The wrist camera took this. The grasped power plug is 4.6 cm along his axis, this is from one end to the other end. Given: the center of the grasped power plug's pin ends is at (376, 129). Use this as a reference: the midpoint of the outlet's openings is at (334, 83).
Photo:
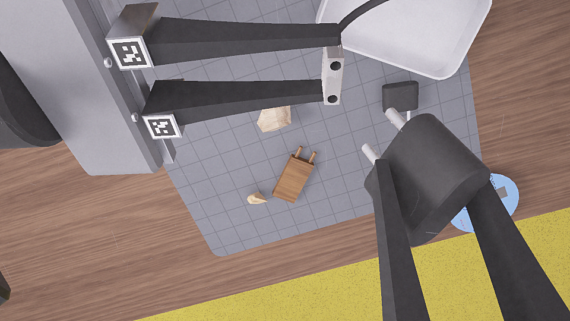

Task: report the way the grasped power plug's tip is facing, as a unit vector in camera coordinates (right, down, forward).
[-0.40, -0.68, 0.62]
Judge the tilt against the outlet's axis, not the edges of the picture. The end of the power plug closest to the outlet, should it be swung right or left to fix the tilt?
It should be swung right.
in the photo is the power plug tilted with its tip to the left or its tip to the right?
left
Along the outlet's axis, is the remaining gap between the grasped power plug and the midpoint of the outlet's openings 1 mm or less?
No
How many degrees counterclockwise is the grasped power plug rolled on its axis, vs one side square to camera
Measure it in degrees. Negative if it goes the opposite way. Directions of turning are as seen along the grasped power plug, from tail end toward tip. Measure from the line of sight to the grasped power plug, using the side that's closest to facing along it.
28
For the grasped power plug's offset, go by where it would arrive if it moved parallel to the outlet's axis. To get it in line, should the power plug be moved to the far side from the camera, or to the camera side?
To the camera side, 5.3 mm.
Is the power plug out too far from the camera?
Yes
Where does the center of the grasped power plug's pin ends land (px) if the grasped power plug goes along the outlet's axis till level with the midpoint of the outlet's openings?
(366, 85)
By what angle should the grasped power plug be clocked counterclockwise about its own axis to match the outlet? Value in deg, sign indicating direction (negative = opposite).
27
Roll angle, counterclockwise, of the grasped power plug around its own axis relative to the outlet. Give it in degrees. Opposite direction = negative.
-27
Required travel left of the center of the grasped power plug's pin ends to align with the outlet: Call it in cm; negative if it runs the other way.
1.47
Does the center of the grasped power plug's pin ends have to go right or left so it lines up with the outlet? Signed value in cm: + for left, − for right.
1.47
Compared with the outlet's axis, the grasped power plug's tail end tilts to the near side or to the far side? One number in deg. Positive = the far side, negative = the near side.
7
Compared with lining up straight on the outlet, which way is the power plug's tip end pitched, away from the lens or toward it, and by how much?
Toward the lens, 7°
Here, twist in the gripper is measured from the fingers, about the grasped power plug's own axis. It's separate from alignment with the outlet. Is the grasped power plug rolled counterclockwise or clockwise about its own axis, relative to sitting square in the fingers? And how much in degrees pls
Clockwise, 27 degrees
